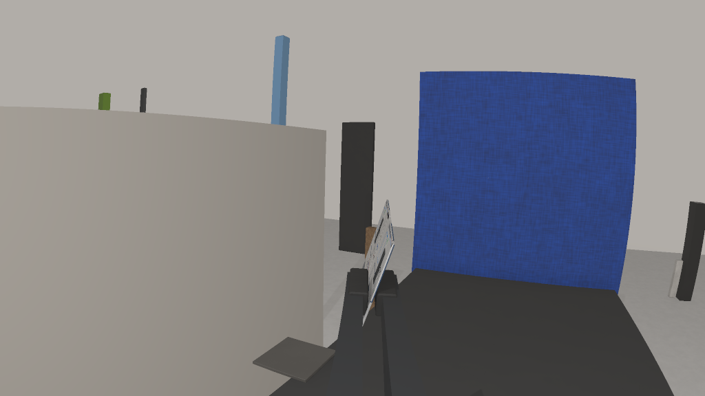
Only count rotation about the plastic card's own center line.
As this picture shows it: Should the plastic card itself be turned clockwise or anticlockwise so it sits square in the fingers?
Anticlockwise
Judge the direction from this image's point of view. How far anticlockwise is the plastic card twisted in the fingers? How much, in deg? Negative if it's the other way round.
-15
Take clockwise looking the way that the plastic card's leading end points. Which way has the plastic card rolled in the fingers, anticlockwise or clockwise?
Clockwise
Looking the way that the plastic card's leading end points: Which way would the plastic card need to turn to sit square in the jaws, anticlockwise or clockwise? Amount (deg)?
15° anticlockwise
